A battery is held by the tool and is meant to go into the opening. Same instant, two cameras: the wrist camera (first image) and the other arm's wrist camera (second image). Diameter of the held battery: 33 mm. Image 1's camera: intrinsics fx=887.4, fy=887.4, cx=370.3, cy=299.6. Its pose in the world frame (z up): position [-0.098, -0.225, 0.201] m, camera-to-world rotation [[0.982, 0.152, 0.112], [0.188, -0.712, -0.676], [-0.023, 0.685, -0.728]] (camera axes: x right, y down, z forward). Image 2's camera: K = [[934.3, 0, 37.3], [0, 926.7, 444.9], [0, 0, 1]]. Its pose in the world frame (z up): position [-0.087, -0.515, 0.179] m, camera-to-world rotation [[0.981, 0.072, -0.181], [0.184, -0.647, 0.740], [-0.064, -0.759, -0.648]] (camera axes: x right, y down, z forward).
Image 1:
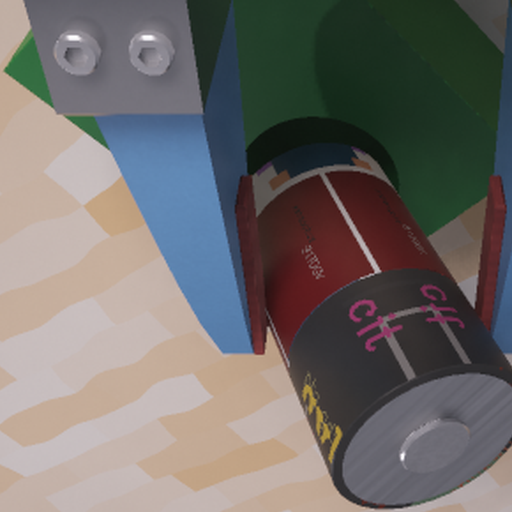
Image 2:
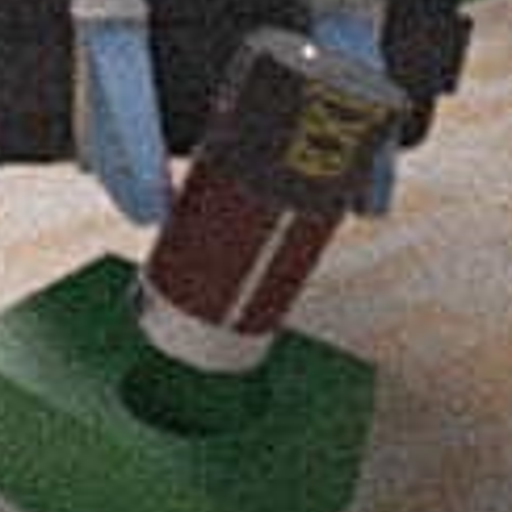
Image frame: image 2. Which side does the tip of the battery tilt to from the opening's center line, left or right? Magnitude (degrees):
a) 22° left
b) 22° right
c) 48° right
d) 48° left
a

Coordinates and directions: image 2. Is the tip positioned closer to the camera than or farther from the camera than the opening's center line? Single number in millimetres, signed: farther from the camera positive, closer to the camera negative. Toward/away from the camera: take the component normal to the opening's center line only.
4

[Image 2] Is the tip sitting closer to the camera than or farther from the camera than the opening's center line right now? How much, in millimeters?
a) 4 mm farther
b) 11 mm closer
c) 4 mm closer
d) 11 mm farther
a
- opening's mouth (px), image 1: [318, 187]
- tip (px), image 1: [311, 213]
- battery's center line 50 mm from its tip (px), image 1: [406, 391]
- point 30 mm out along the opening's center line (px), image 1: [308, 280]
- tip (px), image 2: [194, 326]
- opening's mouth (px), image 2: [195, 389]
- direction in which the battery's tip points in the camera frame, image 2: [-0.31, 0.72, 0.62]
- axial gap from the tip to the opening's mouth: 15 mm
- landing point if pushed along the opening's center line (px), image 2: [191, 378]
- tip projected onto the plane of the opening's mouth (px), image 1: [316, 170]
